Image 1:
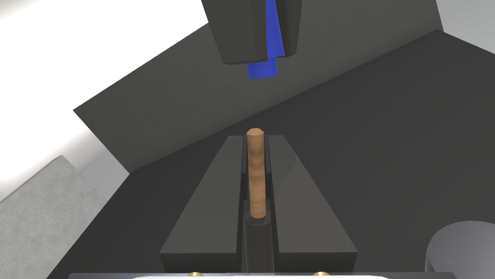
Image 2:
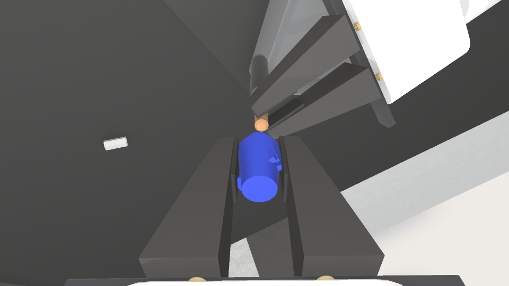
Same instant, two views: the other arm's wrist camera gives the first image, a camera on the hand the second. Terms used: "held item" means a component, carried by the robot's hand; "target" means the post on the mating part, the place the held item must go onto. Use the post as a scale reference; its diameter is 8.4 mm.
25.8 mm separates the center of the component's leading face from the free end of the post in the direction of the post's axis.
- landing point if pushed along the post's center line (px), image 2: (258, 120)
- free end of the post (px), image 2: (261, 126)

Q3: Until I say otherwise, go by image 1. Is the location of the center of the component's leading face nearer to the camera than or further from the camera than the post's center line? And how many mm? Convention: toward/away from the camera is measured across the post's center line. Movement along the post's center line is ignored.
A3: nearer, 0.5 mm
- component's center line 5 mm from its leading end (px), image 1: (261, 64)
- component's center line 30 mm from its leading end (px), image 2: (259, 181)
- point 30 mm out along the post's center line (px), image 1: (252, 67)
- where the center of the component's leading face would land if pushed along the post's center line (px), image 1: (264, 129)

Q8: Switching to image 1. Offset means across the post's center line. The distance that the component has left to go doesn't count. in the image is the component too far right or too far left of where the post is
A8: too far right

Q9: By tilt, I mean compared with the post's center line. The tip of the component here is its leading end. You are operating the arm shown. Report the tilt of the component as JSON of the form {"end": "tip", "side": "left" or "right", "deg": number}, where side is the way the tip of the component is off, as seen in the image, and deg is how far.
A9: {"end": "tip", "side": "right", "deg": 4}
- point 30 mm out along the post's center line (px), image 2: (262, 153)
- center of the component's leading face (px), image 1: (262, 76)
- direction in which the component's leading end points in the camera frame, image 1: [0.11, 0.95, 0.30]
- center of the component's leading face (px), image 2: (258, 142)
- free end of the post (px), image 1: (255, 129)
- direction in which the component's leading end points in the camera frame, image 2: [0.00, -0.57, 0.82]

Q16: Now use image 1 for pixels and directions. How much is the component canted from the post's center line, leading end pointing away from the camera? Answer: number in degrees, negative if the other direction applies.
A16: -2

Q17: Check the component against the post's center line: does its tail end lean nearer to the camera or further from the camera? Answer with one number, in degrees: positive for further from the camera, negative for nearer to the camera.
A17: 2
